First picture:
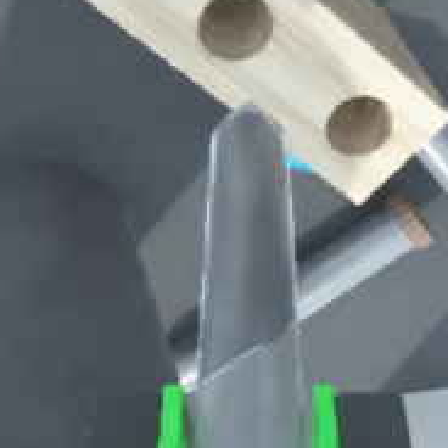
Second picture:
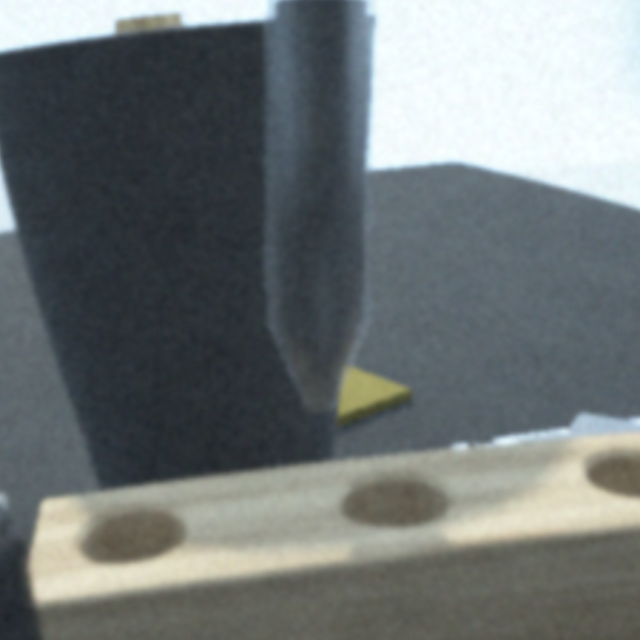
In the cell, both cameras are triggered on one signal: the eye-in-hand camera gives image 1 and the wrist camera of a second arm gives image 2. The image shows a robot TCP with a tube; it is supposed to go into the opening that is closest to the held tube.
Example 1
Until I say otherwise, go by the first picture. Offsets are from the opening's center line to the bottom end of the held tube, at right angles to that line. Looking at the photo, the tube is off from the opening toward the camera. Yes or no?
No
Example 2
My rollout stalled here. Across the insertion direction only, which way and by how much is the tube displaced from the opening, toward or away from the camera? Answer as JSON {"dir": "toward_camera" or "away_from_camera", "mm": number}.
{"dir": "away_from_camera", "mm": 11}
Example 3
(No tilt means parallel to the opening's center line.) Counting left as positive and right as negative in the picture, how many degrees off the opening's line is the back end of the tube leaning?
9°
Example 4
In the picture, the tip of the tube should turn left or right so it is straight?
left
